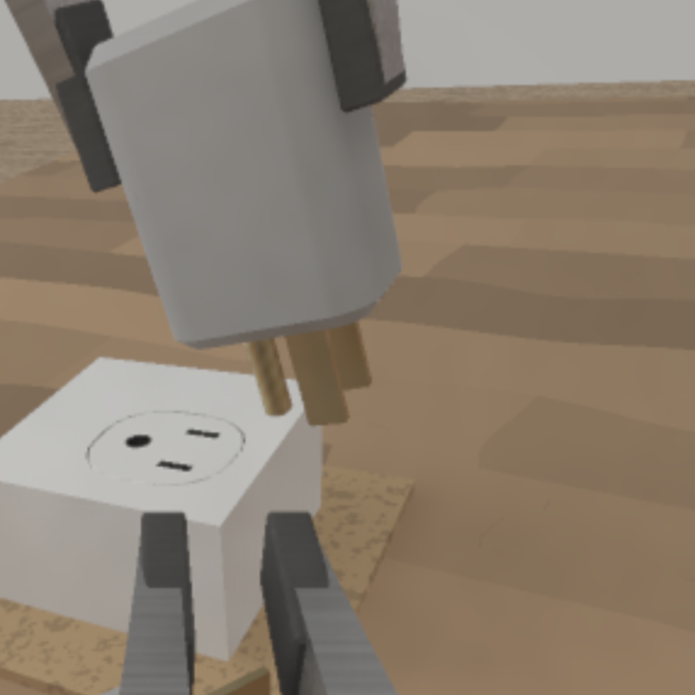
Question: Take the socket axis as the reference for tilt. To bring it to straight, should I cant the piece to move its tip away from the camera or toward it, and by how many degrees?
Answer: Tip away from the camera, 5.9°
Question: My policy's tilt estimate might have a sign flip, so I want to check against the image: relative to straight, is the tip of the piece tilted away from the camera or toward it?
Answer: The tip is tilted toward the camera.
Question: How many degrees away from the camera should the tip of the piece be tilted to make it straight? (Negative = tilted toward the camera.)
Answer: 5.9°
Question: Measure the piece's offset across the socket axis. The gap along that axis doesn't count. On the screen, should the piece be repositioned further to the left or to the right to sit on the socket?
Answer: It should be repositioned further to the left.
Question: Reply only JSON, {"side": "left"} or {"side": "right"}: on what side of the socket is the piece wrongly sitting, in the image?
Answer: {"side": "right"}
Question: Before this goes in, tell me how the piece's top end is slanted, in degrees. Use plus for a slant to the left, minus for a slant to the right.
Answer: +13.5°
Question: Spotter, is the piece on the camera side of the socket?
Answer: Yes
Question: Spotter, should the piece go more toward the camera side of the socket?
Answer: No
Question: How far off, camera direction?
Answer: 14 mm too close to the camera.
